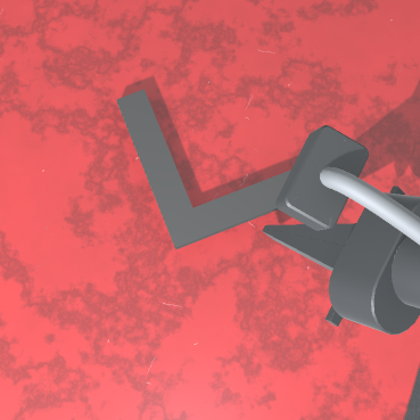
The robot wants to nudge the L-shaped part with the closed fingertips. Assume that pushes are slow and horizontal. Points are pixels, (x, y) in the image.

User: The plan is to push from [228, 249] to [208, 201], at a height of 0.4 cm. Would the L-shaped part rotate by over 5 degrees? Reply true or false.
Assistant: false
